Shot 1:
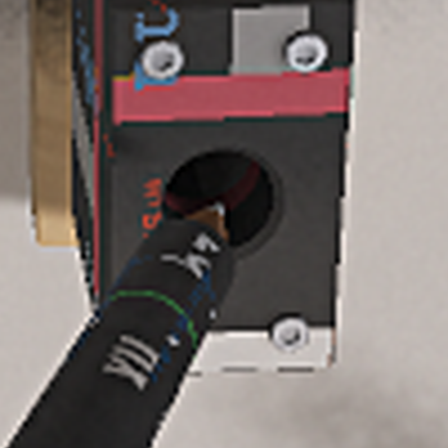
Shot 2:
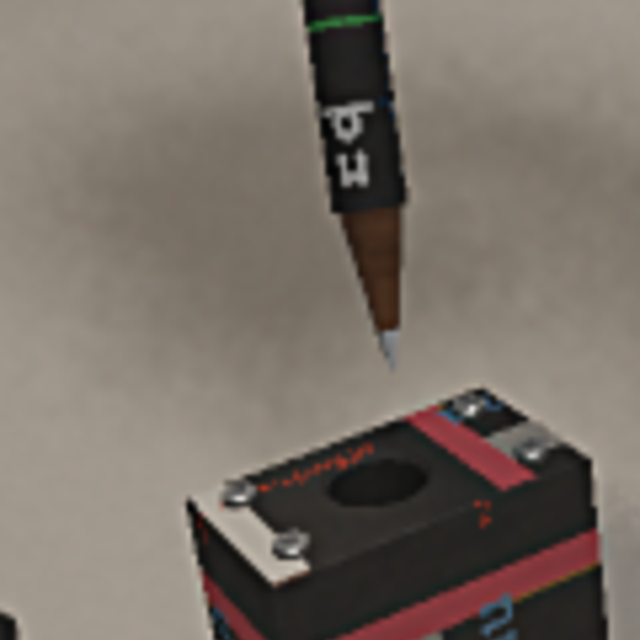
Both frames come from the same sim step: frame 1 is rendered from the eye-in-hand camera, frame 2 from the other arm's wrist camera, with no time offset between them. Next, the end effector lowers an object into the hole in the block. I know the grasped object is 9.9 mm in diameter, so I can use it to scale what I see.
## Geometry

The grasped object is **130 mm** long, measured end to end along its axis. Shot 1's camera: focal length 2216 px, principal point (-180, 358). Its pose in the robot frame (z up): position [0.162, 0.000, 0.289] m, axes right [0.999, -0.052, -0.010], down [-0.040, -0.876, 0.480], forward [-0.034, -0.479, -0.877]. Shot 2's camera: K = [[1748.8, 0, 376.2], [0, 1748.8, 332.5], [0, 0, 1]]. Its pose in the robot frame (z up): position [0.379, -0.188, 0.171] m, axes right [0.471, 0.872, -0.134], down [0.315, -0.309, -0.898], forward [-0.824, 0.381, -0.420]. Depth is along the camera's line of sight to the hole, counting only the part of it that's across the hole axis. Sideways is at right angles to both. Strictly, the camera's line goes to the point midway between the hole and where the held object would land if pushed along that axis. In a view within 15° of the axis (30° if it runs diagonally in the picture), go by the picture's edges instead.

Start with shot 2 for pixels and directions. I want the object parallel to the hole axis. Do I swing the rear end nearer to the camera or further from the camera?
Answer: Nearer
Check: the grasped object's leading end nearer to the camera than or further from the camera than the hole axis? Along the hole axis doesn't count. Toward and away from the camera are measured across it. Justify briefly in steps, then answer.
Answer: Shot 2: leading end at (393, 370), hole at (376, 477)
Shot 1: leading end at (218, 208), hole at (219, 206)
Let g be the gap along the axis, d the offset away from shot 2's camera, and s the offset to the right in shot 2
s ≈ 4.2 mm
In shot 2 it looks 13.1 mm out along the axis: 0.87 g + 0.49 d - 0.01 s = 13.1
In shot 1 it looks 0.2 mm out along the axis: 0.45 g - 0.62 d - 0.65 s = 0.2
Solving: g = 12.6 mm, d = 4.4 mm
So: Further
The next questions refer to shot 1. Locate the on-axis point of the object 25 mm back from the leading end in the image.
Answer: (177, 279)
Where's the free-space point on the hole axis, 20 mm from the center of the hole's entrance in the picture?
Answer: (247, 285)
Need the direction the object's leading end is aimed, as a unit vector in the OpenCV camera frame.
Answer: [0.32, -0.34, 0.89]
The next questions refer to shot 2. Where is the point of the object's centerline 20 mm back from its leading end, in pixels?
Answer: (371, 215)
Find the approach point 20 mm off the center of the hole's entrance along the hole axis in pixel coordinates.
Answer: (354, 338)
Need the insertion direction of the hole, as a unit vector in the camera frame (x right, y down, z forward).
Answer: [0.13, 0.90, 0.42]
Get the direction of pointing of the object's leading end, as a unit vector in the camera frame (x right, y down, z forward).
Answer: [0.14, 0.99, 0.09]
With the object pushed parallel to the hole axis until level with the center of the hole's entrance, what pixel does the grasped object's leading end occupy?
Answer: (406, 456)
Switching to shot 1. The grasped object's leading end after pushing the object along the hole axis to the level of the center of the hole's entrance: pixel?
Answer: (201, 160)
